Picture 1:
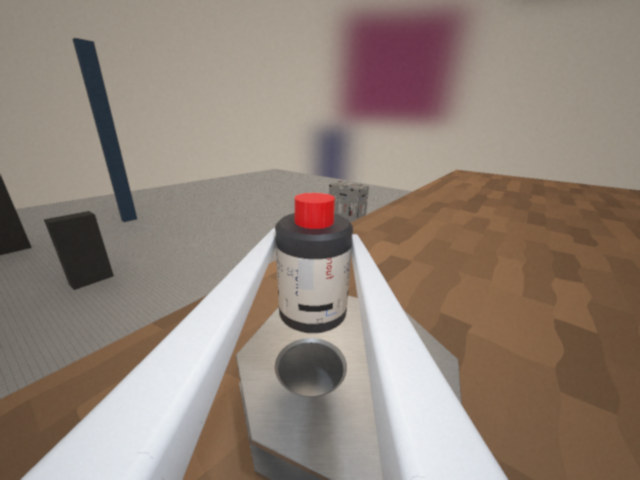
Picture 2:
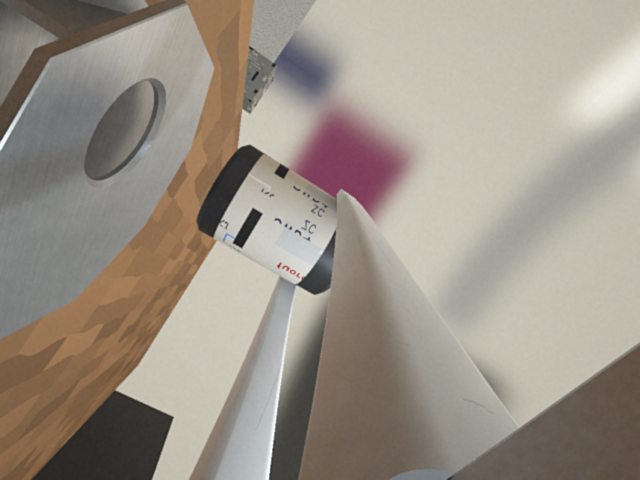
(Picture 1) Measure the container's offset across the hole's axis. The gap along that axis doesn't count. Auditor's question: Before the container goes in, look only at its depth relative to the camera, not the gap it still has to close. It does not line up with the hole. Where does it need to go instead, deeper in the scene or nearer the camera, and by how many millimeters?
Nearer the camera, 4.8 mm

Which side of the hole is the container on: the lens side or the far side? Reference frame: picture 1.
the far side
